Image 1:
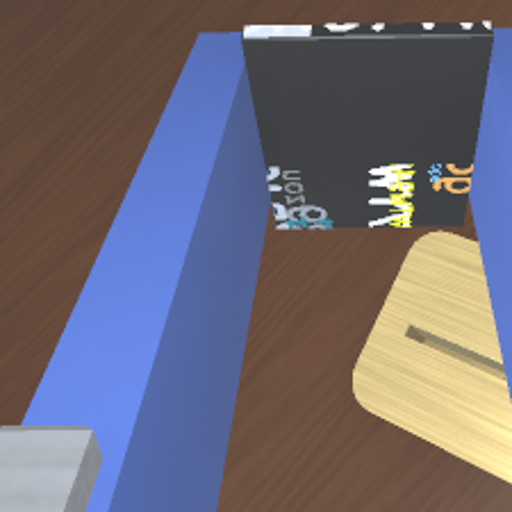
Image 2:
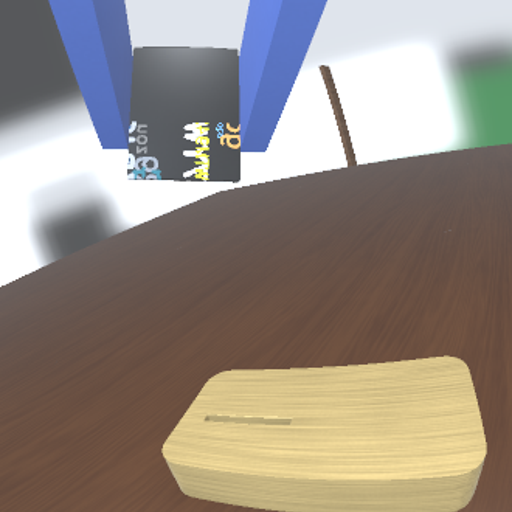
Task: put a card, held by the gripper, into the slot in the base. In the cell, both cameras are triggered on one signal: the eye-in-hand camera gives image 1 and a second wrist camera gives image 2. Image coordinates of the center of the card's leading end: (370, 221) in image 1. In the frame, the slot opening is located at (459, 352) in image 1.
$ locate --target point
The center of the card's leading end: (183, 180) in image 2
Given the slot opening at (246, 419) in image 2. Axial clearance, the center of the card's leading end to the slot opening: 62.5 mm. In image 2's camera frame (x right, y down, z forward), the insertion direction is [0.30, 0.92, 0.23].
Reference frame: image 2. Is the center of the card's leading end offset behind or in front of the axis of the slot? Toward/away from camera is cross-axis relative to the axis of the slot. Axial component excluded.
Behind
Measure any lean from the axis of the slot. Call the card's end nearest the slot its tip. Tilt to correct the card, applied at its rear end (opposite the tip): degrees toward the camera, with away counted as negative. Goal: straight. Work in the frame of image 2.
11°
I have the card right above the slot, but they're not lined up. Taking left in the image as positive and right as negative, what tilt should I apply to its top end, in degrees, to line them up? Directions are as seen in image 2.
19°
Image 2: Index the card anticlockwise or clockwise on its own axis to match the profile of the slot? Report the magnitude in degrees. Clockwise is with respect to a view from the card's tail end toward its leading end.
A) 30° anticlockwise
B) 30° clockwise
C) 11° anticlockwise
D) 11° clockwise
B
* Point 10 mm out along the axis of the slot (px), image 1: (447, 340)
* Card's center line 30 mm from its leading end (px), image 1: (367, 45)
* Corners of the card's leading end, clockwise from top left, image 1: (278, 216), (461, 213), (463, 227), (277, 229)
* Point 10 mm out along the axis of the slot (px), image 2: (237, 391)
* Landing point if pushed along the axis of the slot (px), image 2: (253, 412)
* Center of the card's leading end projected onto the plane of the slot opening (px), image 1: (470, 339)
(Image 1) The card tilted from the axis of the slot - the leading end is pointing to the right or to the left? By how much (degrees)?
Left, 18°
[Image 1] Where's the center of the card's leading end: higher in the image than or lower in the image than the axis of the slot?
Higher
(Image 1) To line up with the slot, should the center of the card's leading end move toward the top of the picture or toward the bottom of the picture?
Down
